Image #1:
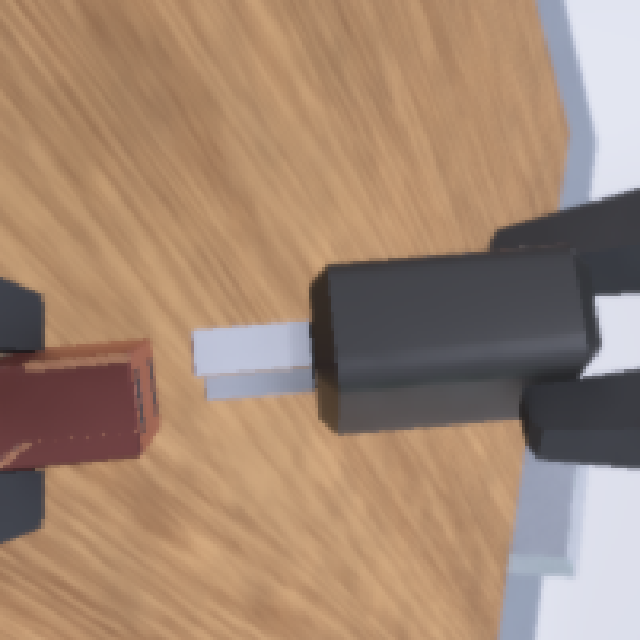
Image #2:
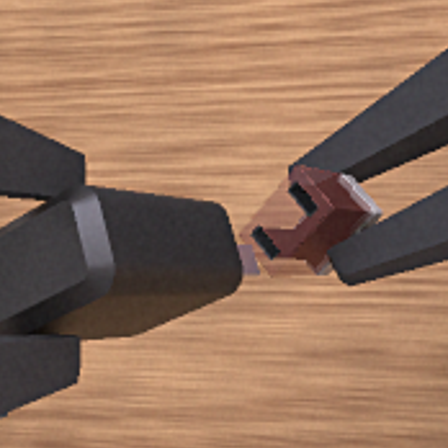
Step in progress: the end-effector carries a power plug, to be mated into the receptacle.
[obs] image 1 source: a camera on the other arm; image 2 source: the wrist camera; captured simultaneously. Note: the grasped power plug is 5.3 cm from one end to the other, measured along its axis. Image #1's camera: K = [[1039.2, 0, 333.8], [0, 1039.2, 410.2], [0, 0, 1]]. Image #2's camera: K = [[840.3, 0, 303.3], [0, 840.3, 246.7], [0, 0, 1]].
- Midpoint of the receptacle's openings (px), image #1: (146, 393)
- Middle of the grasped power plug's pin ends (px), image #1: (198, 368)
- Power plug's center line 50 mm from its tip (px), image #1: (550, 337)
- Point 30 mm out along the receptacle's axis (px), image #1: (380, 370)
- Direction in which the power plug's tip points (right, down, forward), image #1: [-1.00, 0.09, -0.02]
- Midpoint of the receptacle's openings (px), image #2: (283, 221)
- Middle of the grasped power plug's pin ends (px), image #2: (230, 272)
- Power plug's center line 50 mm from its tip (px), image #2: (36, 268)
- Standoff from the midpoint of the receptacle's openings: 5.5 mm
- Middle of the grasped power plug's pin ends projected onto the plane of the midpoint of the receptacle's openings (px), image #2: (246, 271)
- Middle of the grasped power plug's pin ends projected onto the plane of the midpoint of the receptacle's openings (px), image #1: (158, 371)
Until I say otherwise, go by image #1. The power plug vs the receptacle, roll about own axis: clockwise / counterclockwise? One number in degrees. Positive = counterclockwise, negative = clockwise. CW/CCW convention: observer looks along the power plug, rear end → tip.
-23
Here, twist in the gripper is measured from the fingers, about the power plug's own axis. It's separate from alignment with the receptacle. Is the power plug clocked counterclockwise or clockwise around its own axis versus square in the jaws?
Counterclockwise
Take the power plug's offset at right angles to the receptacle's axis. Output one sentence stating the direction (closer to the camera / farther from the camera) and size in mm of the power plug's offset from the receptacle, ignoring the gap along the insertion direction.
The power plug is 13.7 mm farther from the camera.
